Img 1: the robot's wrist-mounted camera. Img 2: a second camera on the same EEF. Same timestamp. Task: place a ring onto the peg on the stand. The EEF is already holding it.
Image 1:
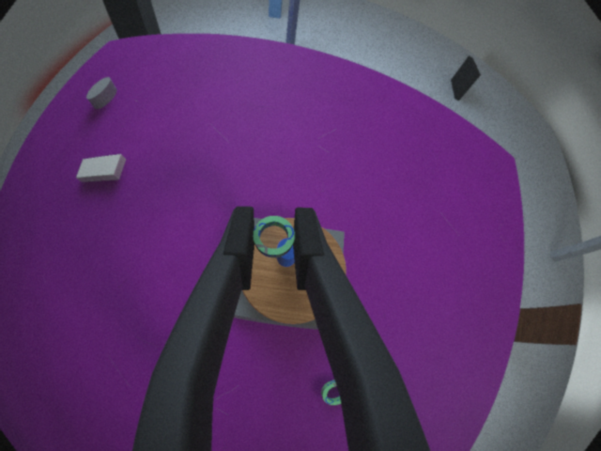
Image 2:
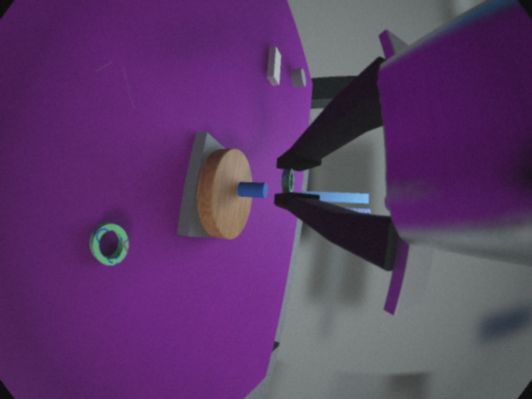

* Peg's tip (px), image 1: [288, 248]
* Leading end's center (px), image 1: [273, 238]
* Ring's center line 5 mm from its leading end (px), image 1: [273, 235]
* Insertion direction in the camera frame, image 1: [-0.11, 0.37, 0.92]
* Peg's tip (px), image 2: [265, 190]
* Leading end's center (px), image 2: [284, 181]
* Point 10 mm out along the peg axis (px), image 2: [276, 191]
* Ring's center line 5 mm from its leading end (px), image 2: [290, 181]
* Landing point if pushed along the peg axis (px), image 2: [266, 180]
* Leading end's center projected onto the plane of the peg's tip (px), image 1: [273, 246]
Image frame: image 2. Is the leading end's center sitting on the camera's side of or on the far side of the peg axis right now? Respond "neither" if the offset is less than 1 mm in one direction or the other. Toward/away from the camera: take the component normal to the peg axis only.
Far side
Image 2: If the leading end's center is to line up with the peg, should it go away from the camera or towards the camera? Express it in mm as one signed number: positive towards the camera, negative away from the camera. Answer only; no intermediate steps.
1.7
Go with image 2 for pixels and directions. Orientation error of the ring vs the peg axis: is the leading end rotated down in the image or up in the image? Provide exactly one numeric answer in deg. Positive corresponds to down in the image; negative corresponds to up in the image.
0
